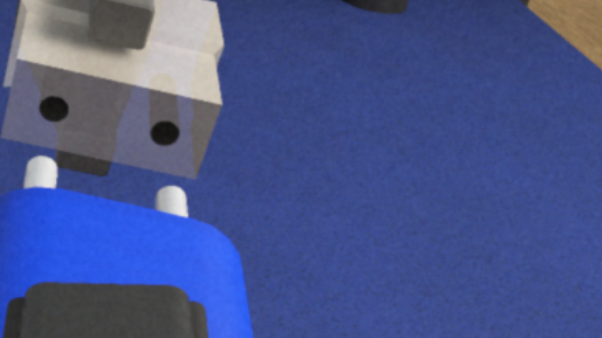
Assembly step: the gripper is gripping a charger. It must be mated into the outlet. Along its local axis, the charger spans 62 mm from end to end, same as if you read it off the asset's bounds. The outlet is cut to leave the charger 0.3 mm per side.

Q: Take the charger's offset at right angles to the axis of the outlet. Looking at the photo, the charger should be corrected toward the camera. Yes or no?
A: No

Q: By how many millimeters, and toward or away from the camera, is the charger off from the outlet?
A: 4 mm toward the camera.

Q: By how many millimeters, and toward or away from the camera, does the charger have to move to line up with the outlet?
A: 4 mm away from the camera.
